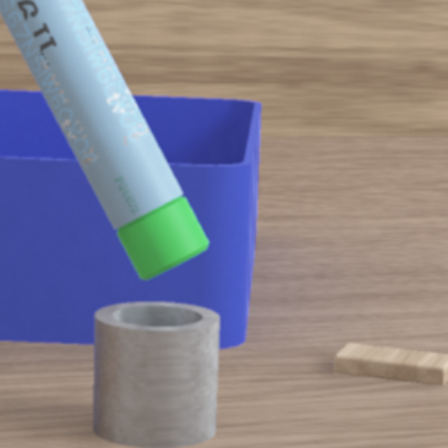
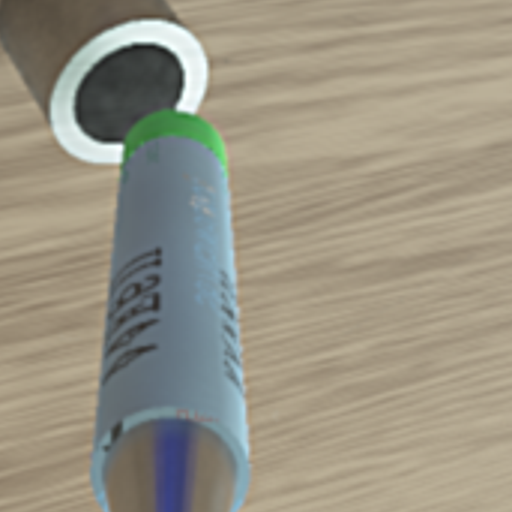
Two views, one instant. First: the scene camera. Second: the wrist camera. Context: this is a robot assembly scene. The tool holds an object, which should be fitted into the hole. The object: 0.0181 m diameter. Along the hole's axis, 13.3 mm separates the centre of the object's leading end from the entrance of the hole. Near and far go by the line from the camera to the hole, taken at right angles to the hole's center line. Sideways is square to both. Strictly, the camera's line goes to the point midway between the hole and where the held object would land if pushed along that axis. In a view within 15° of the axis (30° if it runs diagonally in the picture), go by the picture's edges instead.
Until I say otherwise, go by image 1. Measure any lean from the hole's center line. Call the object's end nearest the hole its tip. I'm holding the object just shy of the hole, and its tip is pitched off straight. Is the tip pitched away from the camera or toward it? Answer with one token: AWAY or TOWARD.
TOWARD
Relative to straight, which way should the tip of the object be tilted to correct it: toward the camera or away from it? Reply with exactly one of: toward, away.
away
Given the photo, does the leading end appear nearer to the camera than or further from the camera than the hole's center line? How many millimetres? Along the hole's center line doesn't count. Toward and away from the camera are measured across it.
3.4 mm nearer
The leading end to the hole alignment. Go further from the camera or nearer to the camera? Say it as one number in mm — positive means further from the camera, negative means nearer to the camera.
3.4
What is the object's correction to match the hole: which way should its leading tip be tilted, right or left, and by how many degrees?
Left, 29.4 degrees
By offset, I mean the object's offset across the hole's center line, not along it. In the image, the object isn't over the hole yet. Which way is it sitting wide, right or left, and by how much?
Right, 4.2 mm
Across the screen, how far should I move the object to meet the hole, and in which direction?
4.2 mm to the left
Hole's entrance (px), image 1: (157, 315)
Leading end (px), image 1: (176, 264)
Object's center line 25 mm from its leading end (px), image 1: (126, 169)
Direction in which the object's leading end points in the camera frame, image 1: [0.46, 0.88, 0.09]
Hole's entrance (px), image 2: (129, 94)
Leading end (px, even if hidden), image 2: (173, 157)
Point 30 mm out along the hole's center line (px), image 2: (201, 200)
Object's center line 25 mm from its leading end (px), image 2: (172, 215)
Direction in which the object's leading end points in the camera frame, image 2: [0.00, -0.47, 0.88]
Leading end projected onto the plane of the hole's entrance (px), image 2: (143, 112)
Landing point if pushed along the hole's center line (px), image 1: (174, 319)
